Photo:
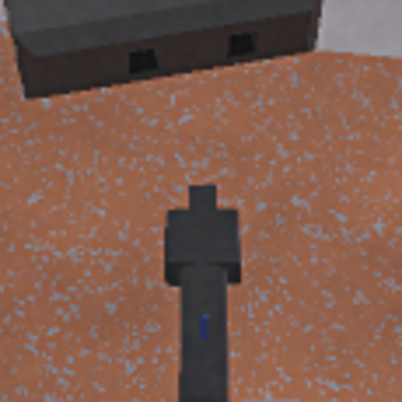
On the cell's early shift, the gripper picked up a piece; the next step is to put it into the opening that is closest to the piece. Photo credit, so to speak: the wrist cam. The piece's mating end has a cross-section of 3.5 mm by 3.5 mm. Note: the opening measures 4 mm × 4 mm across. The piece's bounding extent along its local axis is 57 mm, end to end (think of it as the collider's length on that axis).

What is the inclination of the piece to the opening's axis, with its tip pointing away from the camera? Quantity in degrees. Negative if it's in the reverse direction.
+16
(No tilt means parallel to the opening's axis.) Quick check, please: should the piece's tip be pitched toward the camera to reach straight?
Yes
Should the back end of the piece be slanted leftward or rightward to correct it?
It should be slanted rightward.
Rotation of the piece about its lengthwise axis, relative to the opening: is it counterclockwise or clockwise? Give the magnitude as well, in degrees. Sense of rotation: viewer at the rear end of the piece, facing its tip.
Unclear from this view: somewhere between 16° clockwise and 28° counterclockwise. A closer look or another angle would help.
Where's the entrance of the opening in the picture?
(144,61)
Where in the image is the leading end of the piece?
(202,194)
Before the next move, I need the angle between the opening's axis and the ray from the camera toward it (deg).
49°
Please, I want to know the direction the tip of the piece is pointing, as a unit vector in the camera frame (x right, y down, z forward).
[-0.01, -0.81, 0.58]
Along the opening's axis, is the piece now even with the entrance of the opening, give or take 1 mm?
No
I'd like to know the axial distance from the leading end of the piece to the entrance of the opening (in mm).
22 mm
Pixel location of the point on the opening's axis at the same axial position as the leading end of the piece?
(180,195)
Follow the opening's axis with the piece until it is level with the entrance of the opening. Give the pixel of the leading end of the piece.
(165,61)
